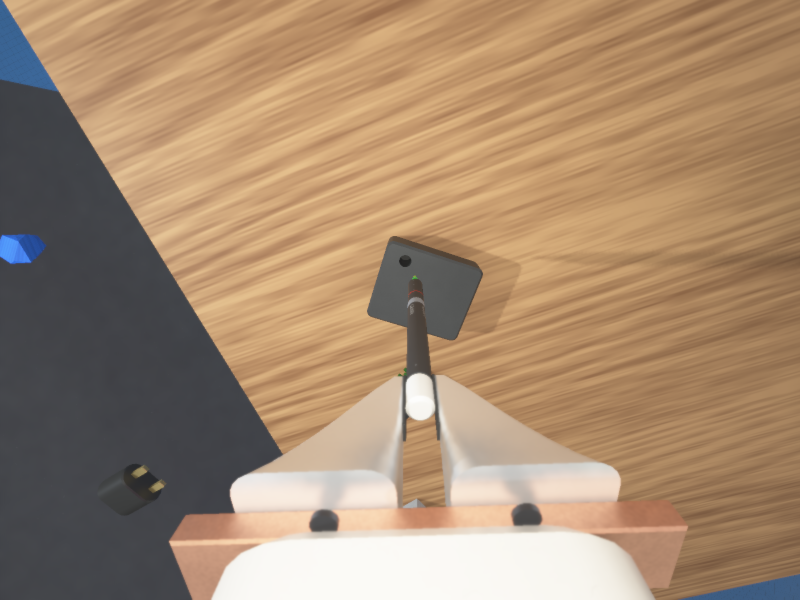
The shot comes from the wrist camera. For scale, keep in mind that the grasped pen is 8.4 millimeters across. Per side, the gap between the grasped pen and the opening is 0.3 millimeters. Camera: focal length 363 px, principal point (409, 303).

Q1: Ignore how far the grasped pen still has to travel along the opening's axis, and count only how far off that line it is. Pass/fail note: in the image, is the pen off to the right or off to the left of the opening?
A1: Off to the right

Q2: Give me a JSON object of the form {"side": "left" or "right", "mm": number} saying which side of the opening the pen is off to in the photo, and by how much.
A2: {"side": "right", "mm": 6.6}

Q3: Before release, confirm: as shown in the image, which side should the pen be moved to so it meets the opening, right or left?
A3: Left

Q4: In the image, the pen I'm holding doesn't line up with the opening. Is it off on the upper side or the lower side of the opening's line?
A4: lower
